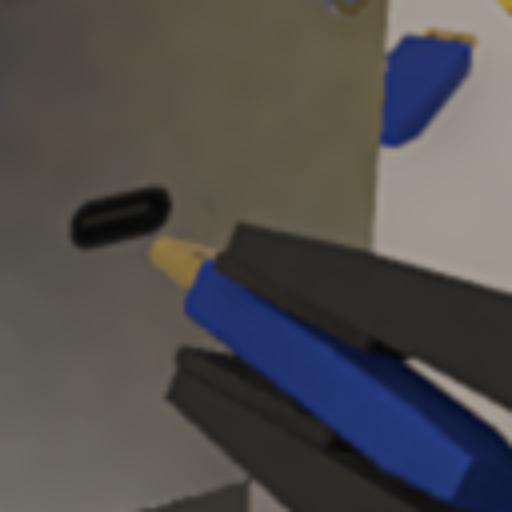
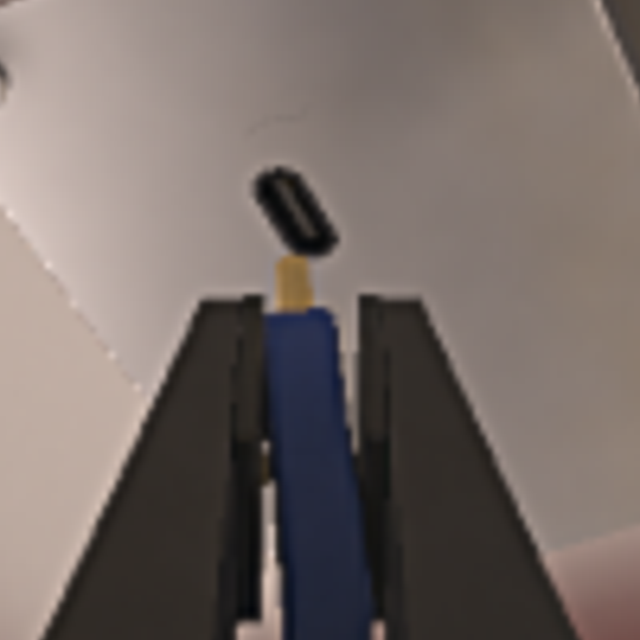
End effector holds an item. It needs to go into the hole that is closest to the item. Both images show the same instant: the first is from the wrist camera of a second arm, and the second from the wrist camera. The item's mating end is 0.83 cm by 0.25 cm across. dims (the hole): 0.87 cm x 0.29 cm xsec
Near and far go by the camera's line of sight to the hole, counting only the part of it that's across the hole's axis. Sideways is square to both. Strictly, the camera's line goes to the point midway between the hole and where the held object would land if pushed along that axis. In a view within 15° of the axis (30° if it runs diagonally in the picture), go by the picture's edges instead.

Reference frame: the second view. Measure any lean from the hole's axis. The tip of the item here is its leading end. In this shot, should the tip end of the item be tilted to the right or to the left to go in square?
It should be tilted to the right.
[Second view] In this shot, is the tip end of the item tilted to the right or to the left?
It's tilted to the left.
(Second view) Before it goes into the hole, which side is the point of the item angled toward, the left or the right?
It's angled toward the left.
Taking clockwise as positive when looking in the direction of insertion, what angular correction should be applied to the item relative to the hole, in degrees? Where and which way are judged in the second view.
-25°
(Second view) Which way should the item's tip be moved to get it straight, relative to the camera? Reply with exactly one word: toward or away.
toward
